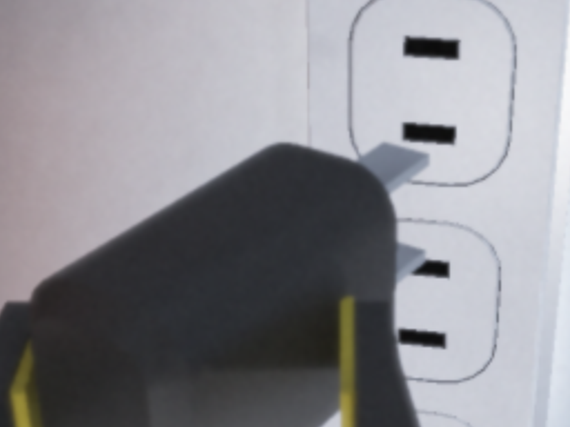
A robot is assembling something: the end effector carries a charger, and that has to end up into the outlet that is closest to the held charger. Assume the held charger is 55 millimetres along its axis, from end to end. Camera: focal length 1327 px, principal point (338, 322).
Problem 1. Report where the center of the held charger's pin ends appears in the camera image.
(406, 200)
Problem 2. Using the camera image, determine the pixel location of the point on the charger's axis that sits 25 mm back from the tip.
(286, 290)
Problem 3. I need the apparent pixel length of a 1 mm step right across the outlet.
7.2
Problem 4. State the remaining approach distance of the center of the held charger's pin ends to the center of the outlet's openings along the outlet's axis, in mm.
32.0 mm
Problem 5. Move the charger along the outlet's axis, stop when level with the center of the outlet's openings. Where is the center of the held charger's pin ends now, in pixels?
(443, 98)
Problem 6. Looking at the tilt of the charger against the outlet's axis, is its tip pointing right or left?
right
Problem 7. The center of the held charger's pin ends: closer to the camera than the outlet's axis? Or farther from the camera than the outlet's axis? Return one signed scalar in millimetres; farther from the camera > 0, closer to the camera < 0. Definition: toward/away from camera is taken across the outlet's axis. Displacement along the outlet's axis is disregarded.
0.3
